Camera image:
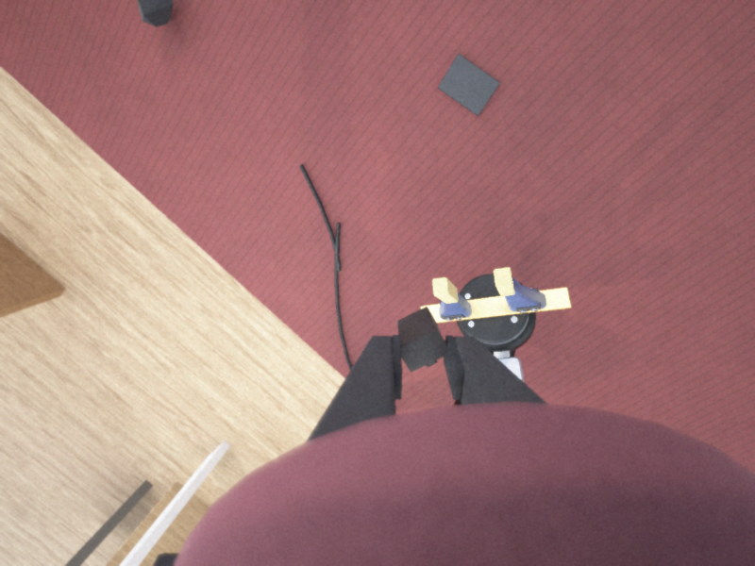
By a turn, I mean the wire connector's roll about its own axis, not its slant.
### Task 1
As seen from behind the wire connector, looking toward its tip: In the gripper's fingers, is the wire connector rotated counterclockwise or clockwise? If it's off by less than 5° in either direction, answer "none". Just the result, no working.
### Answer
Counterclockwise
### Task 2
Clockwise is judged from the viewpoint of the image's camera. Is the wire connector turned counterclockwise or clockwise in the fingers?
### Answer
Counterclockwise
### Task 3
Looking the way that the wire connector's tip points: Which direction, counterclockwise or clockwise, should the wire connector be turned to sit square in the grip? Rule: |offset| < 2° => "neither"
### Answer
Clockwise
